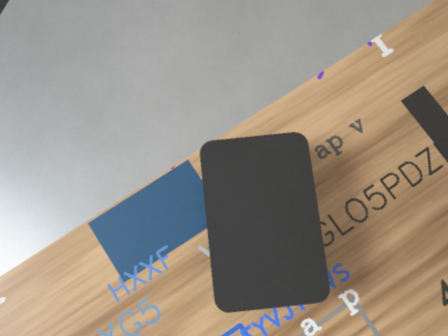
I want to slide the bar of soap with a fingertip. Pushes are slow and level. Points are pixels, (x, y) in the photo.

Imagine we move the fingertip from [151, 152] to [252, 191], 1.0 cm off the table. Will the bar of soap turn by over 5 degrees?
Yes.
